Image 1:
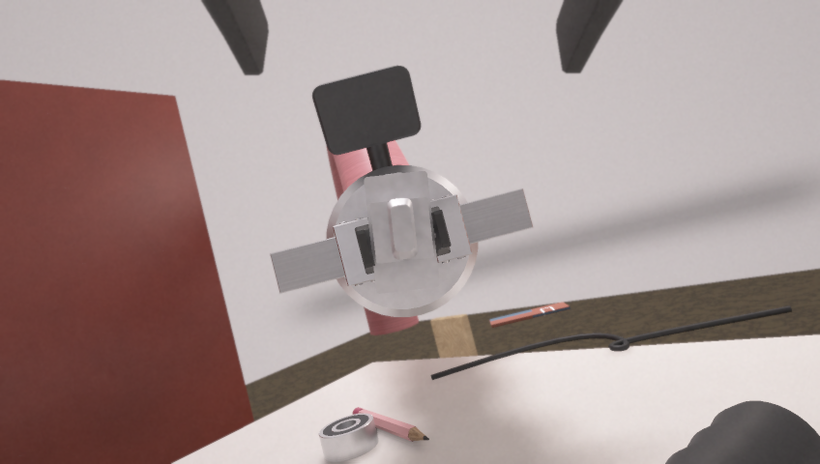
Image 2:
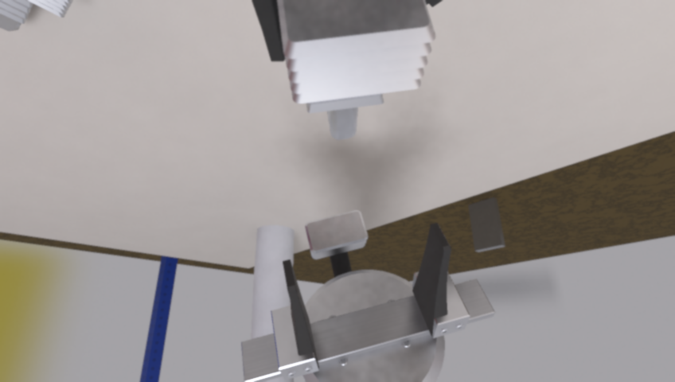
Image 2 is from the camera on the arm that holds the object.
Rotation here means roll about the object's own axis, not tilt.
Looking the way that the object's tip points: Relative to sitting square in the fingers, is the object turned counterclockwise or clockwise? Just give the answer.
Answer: Counterclockwise
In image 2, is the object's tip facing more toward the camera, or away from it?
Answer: Away
